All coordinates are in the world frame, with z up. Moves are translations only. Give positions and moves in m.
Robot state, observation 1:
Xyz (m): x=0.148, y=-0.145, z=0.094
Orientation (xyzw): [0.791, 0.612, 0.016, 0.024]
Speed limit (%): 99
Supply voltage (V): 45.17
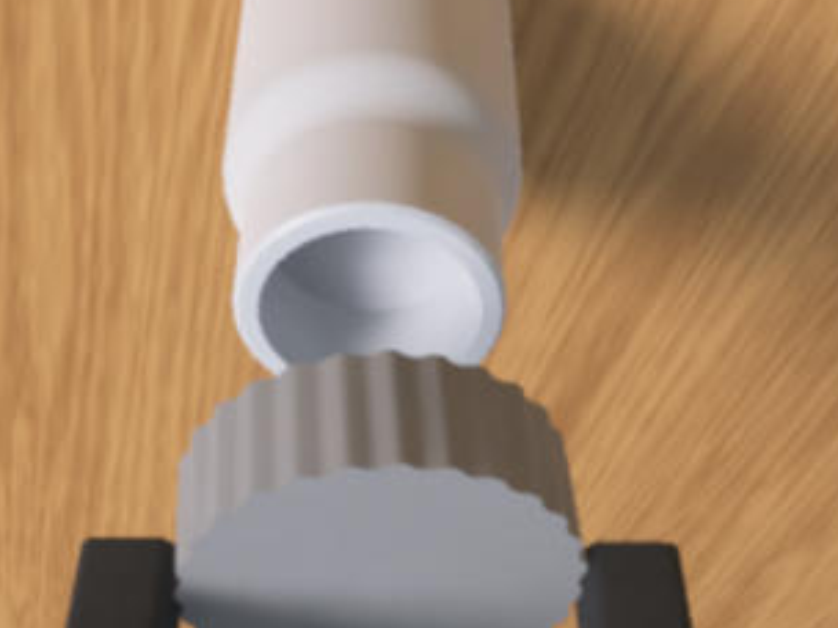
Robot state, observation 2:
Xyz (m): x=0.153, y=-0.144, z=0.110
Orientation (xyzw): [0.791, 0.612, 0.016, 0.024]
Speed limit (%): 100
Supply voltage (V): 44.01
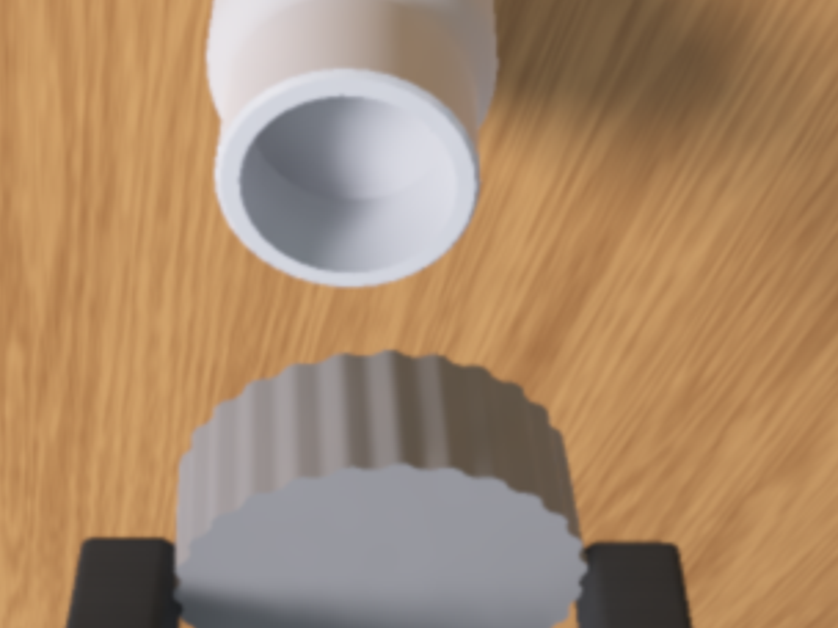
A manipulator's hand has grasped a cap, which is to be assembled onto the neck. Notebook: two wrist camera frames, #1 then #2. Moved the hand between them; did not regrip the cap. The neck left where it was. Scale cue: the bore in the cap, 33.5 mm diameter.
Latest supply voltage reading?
44.01 V

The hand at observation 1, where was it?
x=0.148, y=-0.145, z=0.094

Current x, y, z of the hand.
x=0.153, y=-0.144, z=0.110

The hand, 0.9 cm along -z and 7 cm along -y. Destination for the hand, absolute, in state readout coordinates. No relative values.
x=0.153, y=-0.214, z=0.101
